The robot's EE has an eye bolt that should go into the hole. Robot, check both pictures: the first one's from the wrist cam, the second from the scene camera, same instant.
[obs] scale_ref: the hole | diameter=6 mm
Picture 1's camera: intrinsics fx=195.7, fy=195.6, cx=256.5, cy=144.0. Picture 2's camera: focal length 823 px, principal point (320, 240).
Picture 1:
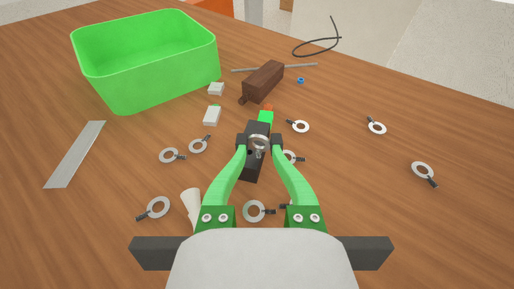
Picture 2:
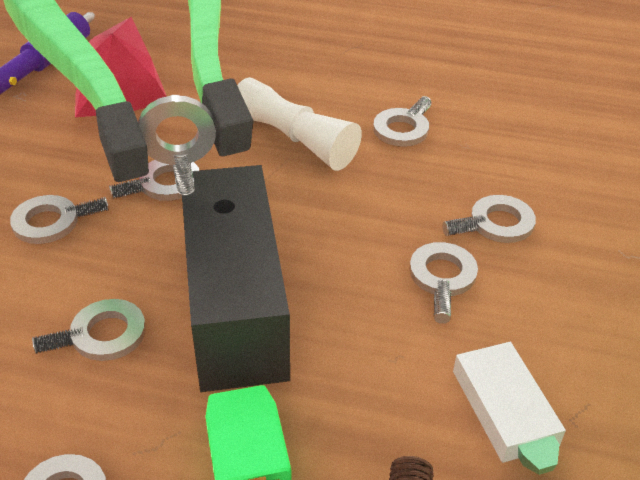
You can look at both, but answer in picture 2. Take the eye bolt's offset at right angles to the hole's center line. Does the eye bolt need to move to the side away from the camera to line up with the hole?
No

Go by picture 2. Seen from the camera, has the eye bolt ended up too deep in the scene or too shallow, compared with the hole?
Too deep

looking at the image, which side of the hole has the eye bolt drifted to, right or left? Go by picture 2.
left

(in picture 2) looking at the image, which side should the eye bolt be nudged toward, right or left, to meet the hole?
right
